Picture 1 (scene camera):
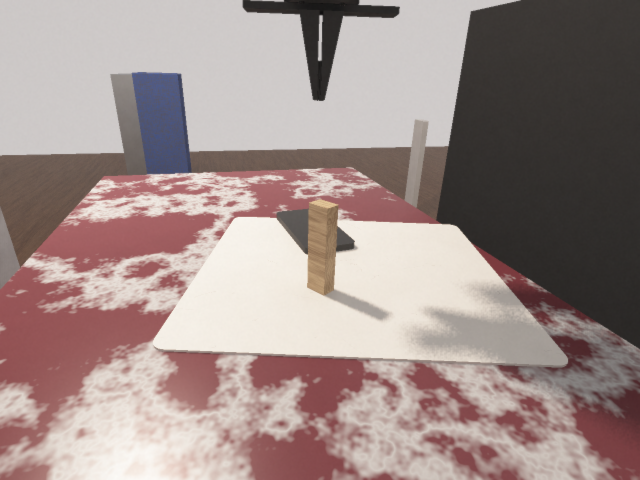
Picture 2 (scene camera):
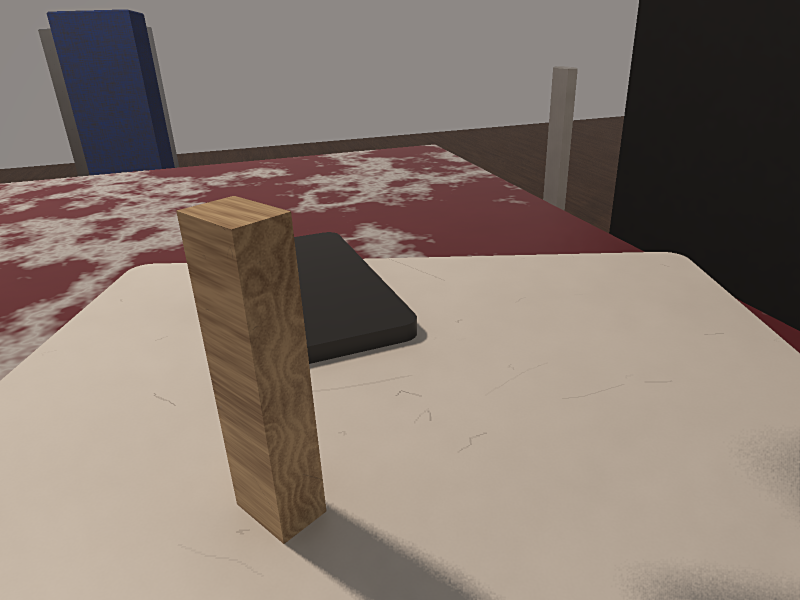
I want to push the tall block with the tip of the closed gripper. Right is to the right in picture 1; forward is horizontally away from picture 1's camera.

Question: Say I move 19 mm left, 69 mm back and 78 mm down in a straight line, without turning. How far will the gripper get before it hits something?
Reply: All the way
